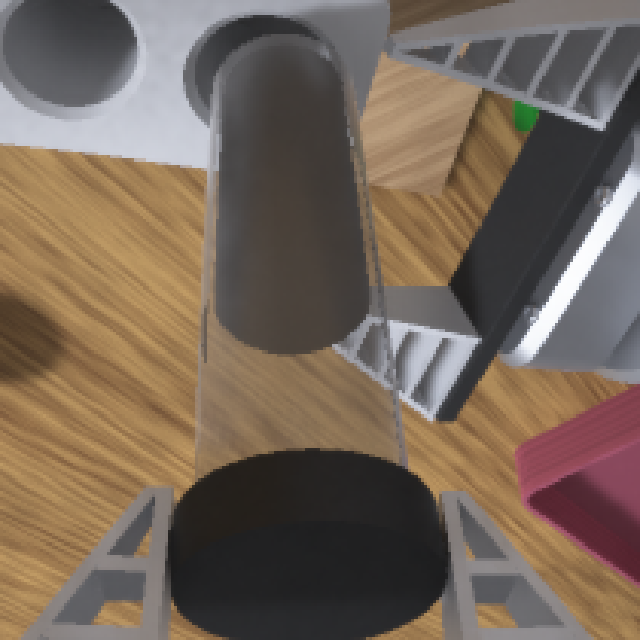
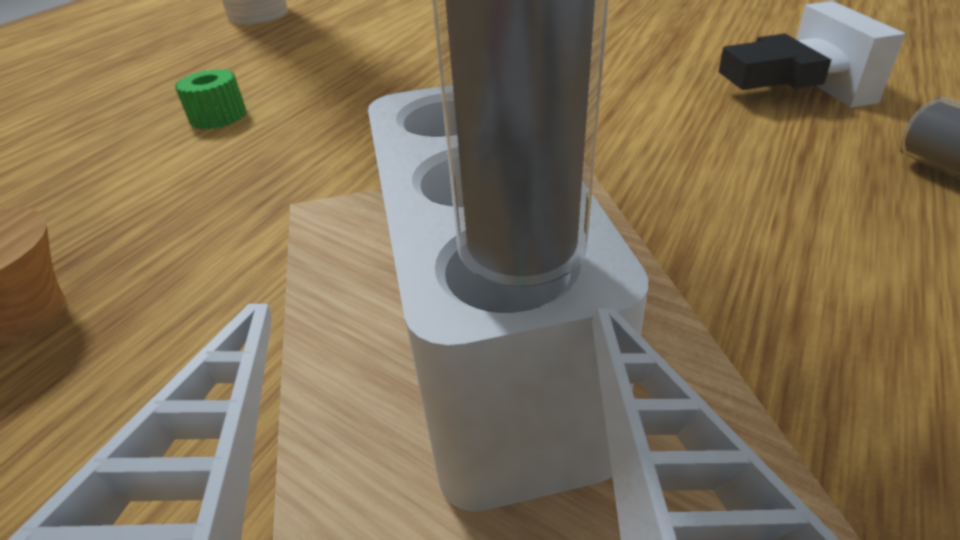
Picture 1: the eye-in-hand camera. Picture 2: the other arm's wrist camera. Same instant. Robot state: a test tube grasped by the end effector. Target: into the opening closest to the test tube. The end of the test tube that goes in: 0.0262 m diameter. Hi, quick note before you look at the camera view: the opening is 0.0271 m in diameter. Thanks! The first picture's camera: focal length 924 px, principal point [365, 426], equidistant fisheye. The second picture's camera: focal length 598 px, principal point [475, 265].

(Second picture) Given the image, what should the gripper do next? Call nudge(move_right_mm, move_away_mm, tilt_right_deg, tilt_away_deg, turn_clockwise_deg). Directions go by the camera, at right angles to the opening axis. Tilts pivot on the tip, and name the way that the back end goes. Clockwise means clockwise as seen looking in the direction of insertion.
nudge(-3.2, 2.9, -1, 2, 0)
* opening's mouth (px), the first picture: [263, 80]
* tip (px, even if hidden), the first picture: [283, 90]
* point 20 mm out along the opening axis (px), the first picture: [259, 139]
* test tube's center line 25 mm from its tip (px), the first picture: [286, 170]
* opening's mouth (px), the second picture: [507, 262]
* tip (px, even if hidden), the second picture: [521, 245]
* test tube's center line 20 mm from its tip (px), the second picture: [521, 160]
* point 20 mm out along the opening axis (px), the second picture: [503, 182]
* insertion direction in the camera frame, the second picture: [0.07, 0.77, 0.63]
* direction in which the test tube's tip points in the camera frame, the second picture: [0.06, 0.74, 0.66]
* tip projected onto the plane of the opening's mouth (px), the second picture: [522, 270]
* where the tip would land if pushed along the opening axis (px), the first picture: [283, 73]
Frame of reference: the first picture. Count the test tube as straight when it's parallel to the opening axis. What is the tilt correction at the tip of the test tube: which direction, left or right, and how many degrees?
Right, 2.4°
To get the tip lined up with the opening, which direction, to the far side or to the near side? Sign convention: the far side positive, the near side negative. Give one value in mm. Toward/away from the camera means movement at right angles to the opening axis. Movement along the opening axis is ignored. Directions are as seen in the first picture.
2
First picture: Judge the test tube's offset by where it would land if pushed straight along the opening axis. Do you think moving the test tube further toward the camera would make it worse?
Yes
